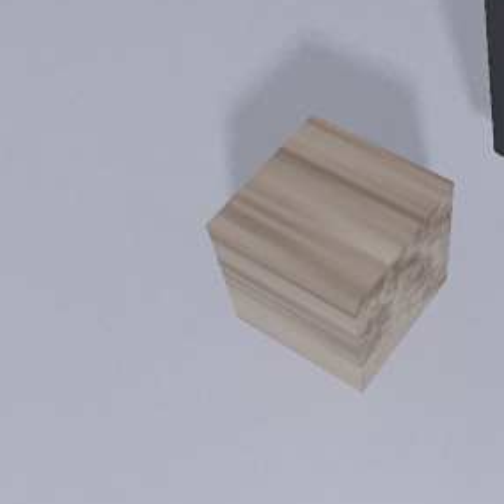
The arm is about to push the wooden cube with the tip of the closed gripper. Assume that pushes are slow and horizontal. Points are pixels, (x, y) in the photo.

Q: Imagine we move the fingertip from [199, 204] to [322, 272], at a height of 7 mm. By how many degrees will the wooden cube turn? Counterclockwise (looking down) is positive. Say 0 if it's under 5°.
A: 0
